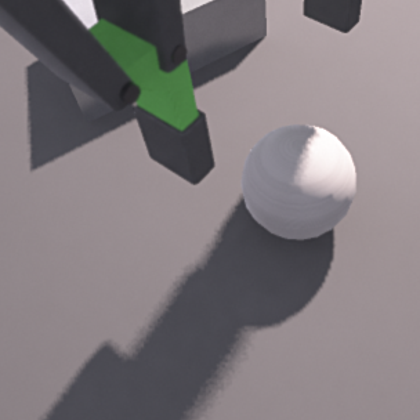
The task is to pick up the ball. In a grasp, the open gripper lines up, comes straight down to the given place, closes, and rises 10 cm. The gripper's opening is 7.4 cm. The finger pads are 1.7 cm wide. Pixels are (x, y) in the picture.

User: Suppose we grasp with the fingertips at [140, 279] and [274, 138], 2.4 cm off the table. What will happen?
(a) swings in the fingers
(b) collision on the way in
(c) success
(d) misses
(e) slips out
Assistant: b
